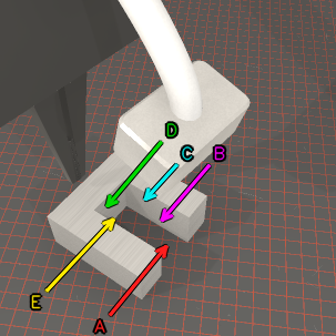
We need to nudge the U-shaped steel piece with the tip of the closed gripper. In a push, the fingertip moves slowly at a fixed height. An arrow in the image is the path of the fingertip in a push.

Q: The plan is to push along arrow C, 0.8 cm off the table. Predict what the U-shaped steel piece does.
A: It slides along with almost no turn.
